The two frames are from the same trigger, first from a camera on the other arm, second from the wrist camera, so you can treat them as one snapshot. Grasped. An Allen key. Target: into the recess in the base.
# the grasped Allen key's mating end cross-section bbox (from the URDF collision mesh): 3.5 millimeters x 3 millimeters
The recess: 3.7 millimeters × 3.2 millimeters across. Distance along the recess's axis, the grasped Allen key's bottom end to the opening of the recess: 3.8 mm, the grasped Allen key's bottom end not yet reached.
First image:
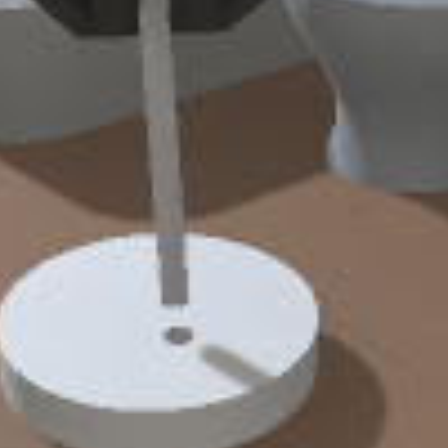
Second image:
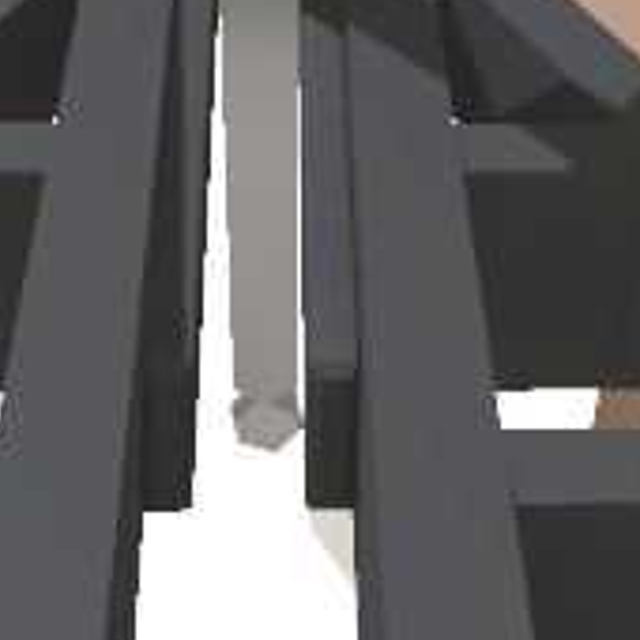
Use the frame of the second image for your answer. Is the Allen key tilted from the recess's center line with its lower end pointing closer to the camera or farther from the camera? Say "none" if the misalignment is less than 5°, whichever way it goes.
closer

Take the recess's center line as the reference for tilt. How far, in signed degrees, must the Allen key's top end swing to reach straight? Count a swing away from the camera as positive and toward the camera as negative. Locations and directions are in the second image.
-9°

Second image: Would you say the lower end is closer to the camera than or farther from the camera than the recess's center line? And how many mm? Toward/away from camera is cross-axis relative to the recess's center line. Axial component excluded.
1.0 mm farther

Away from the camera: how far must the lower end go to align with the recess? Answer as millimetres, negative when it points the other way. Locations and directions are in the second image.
-1.0

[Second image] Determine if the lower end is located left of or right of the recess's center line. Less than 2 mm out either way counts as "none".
none

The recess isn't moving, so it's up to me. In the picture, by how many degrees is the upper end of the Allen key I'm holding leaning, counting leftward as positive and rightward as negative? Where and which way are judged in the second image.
2°

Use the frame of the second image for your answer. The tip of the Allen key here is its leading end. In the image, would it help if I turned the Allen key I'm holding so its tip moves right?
No

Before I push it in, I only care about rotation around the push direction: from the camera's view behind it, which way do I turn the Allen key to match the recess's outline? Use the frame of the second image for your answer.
Counterclockwise

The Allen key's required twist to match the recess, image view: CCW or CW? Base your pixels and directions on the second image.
CCW
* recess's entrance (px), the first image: (179, 335)
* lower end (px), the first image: (175, 302)
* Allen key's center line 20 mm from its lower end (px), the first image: (162, 131)
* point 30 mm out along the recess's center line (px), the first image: (171, 91)
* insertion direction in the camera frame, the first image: [-0.02, 0.85, 0.52]
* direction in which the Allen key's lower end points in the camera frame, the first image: [0.03, 0.92, 0.38]
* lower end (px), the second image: (264, 373)
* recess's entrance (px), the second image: (267, 415)
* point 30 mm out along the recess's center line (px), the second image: (281, 208)
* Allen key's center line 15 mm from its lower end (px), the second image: (262, 220)
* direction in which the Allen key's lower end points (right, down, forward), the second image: [-0.07, 0.63, 0.77]
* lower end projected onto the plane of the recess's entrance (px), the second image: (263, 395)
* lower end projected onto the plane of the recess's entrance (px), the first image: (176, 330)
